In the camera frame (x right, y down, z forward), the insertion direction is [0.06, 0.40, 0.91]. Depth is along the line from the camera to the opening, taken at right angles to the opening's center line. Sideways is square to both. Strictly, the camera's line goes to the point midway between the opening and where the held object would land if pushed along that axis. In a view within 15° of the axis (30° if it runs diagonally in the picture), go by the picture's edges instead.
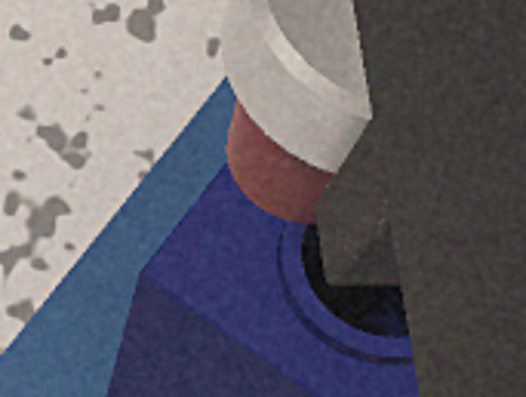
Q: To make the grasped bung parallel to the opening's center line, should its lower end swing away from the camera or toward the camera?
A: Away

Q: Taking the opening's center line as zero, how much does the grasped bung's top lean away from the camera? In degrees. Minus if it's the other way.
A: 4

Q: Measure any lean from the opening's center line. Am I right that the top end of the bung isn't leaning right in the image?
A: No

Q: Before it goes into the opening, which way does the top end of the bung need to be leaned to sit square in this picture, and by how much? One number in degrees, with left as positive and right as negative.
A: 3°

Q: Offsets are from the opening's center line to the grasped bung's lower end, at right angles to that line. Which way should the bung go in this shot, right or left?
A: It should go right.

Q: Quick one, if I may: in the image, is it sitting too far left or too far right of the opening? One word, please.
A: left

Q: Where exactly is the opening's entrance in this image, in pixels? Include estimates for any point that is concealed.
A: (386, 258)

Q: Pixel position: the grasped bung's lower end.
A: (299, 156)

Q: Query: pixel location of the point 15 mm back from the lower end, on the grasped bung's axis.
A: (346, 79)

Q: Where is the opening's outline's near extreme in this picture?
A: (349, 325)

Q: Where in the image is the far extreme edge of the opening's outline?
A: (422, 192)

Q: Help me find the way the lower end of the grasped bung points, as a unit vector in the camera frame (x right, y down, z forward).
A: [-0.03, 0.43, 0.90]

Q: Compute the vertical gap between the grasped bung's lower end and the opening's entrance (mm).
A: 21.7 mm

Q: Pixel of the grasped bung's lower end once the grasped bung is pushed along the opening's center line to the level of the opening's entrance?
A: (261, 239)

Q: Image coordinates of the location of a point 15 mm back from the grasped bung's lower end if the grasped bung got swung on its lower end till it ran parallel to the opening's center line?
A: (331, 84)

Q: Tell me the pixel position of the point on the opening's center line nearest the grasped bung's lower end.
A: (442, 176)
